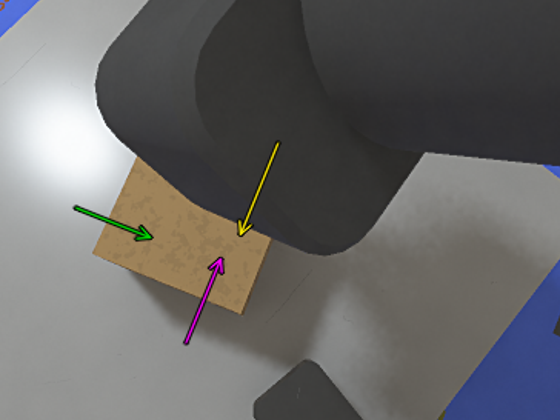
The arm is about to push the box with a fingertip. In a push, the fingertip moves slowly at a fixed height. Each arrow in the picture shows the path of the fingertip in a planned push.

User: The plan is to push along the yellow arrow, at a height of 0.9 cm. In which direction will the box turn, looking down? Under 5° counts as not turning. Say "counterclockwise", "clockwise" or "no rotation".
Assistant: clockwise

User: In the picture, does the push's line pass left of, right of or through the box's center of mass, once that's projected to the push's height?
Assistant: Right of it

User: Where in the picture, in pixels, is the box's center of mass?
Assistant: (199, 233)

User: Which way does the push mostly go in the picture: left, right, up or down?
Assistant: down

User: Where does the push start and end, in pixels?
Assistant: From (278, 142) to (240, 234)
